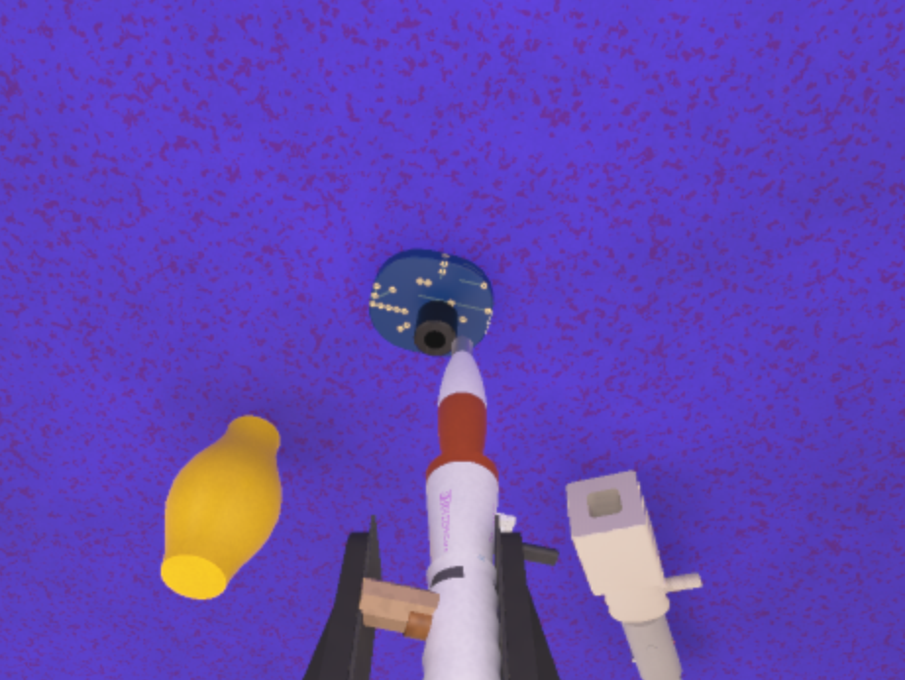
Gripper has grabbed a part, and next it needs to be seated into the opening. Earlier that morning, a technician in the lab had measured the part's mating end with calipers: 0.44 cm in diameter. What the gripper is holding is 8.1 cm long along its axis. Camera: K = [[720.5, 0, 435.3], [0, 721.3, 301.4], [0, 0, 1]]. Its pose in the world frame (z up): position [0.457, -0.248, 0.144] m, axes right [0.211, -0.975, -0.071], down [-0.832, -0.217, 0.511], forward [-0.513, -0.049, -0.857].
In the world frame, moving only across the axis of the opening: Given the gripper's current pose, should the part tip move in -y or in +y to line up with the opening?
+y

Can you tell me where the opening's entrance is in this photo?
(434, 339)

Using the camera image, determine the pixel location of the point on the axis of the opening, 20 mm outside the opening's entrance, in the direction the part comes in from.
(427, 397)

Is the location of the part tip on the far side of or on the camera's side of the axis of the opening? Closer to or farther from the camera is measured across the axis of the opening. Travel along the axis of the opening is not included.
Camera's side

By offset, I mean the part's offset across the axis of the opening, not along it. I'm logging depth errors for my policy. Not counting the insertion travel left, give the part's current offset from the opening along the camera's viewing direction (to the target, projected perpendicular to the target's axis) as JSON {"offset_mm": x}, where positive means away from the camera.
{"offset_mm": -2}

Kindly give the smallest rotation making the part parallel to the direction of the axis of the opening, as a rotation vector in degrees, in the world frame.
[-2, -1, 0]

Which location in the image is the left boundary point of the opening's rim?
(423, 338)

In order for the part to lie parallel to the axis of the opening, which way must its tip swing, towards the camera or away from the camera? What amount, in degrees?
1° towards

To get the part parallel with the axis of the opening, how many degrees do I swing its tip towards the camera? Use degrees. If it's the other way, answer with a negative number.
1

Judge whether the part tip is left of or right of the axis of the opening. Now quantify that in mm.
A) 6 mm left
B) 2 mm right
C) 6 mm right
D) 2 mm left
C

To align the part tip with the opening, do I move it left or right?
Left

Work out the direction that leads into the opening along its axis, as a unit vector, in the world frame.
[0.00, 0.00, -1.00]

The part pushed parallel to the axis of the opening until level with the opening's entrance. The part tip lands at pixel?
(462, 335)

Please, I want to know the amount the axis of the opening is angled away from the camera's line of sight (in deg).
34

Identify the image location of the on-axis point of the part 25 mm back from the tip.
(462, 412)

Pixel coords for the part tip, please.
(462, 339)

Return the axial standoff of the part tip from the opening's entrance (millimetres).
2

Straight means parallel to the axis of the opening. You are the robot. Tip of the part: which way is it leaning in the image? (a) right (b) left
b
